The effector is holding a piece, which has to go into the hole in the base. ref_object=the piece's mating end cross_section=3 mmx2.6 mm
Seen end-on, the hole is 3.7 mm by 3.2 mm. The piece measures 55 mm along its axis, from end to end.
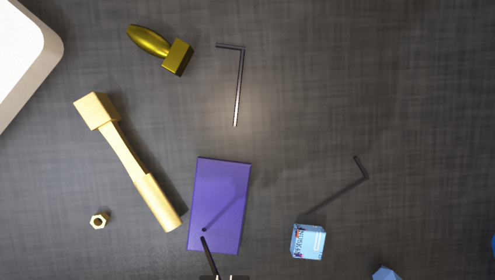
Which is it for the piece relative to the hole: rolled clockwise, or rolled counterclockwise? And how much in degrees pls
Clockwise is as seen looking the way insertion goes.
Can't tell exactly from this view: somewhere between 1° clockwise and 58° counterclockwise. I'd look again from closer, or from another side.

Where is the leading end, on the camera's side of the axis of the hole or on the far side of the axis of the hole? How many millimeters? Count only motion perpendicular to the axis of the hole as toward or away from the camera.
Far side, 3.8 mm

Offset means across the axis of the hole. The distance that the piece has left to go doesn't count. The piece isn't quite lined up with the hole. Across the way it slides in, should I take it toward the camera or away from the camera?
toward

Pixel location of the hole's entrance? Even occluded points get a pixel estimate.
[204, 229]

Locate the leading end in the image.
[202, 237]

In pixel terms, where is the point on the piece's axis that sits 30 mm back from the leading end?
[213, 267]

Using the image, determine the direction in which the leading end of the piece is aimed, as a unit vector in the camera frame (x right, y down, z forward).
[-0.41, -0.17, 0.90]

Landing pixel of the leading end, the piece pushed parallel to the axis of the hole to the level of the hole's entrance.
[202, 234]

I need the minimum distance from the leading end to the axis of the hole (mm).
3.8 mm
